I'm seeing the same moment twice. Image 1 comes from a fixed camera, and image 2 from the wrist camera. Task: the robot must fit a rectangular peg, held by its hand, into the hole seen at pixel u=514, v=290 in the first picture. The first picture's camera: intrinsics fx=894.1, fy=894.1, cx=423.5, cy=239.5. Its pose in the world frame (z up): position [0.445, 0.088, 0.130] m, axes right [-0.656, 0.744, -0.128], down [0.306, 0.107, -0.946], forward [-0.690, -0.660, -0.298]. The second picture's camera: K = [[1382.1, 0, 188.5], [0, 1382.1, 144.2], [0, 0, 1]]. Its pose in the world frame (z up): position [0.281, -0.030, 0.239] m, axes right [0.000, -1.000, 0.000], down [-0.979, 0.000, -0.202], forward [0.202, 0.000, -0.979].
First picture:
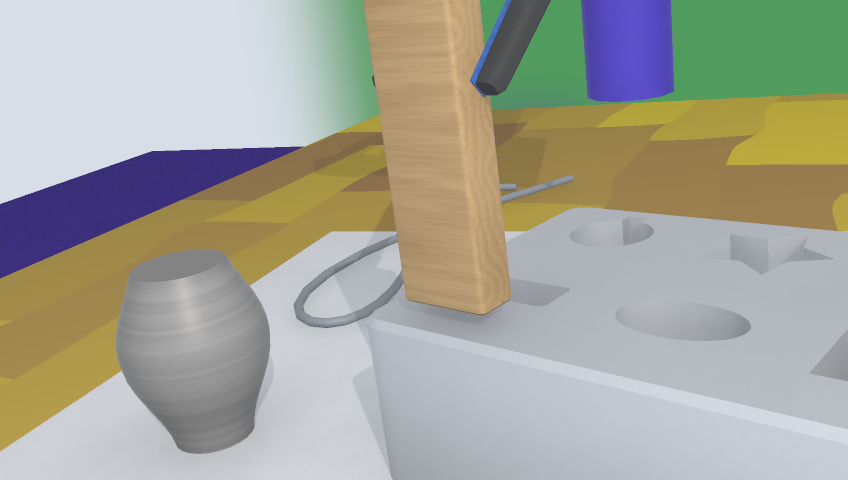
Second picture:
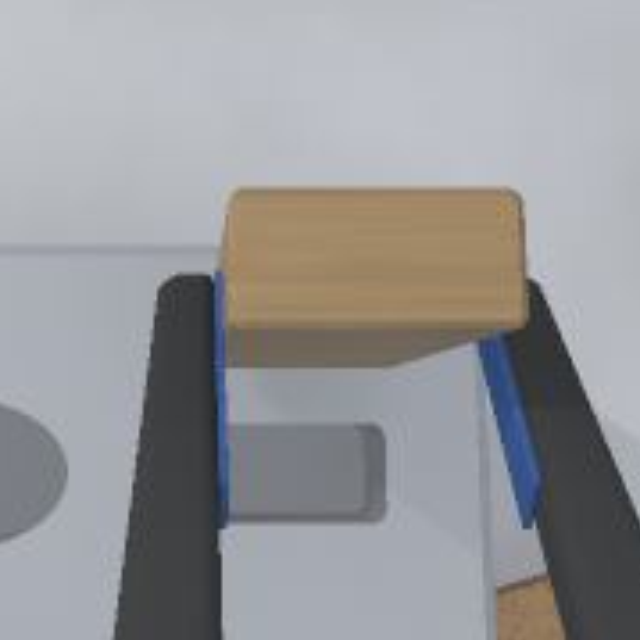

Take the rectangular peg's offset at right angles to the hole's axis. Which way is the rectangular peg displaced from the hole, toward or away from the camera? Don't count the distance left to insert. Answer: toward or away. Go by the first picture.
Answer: toward

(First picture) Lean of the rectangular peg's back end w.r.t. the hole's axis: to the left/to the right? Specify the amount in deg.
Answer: 0°
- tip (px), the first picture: (458, 300)
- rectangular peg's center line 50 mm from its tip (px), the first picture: (431, 93)
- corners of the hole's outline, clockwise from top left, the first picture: (459, 291), (489, 274), (572, 288), (542, 307)
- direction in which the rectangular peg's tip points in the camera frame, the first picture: [0.13, 0.95, 0.30]
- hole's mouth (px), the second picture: (289, 473)
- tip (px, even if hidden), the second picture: (304, 324)
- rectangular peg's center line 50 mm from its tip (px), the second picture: (346, 286)
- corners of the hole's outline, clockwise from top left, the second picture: (192, 423), (384, 423), (387, 524), (192, 524)
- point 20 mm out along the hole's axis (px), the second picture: (301, 478)
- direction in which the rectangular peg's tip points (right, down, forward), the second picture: [0.00, 0.20, 0.98]
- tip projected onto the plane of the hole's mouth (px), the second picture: (302, 326)
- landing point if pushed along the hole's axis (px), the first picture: (460, 317)

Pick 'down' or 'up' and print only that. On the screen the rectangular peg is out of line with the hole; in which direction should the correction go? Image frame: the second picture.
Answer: down

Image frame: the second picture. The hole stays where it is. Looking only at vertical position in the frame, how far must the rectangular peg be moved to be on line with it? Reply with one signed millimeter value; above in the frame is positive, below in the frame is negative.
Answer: -19.8 mm
